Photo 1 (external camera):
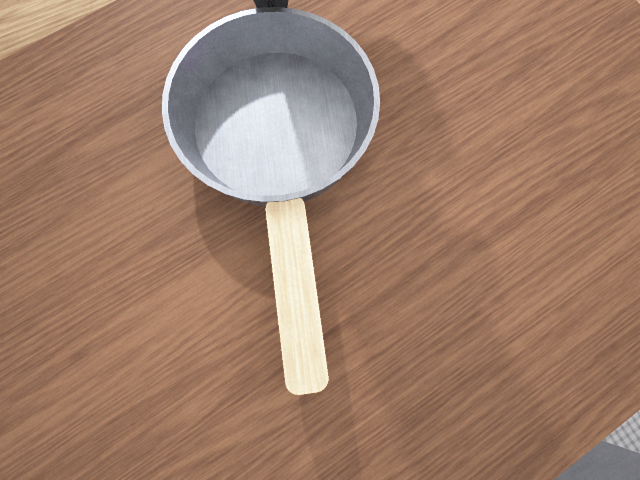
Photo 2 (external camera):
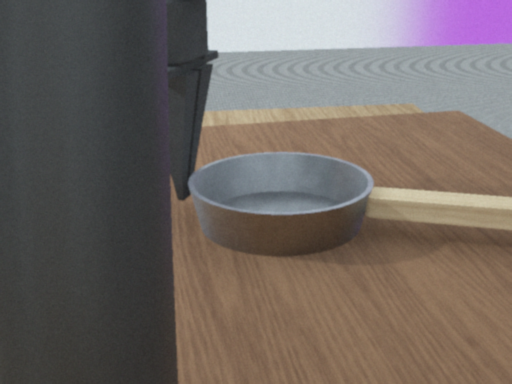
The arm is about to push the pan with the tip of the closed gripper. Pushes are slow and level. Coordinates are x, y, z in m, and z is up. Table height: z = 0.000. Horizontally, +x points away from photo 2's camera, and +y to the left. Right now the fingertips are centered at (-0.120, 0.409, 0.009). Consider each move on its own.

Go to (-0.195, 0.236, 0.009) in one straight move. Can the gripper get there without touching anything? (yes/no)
no

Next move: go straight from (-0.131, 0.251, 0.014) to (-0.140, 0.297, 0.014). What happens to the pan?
It slides along with almost no turn.

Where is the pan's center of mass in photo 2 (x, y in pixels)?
(293, 209)

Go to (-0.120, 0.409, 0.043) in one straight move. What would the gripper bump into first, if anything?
Nothing

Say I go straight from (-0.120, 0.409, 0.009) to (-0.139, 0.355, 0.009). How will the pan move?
It slides along with almost no turn.

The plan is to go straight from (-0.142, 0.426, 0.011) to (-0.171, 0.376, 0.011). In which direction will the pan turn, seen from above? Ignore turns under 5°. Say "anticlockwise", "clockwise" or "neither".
anticlockwise

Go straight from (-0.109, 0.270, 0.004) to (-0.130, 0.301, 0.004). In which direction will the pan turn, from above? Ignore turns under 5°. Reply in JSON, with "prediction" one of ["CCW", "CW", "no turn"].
{"prediction": "no turn"}

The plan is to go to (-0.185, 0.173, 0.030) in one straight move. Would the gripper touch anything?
Yes.

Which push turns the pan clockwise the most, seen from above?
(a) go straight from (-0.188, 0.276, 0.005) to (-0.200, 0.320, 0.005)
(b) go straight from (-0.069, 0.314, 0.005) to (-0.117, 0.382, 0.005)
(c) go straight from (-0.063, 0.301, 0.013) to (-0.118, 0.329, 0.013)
(a)

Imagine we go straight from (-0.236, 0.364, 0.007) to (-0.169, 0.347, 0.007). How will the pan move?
It slides, and turns clockwise by about 10° (seen from above).

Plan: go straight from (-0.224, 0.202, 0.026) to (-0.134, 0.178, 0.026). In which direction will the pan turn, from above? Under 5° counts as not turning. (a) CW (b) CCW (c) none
b

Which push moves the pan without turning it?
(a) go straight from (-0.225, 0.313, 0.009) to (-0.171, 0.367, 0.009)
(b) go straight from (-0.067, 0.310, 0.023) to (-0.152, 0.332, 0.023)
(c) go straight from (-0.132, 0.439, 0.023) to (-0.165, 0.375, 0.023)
(b)

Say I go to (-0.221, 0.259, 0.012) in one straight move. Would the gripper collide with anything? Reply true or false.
true
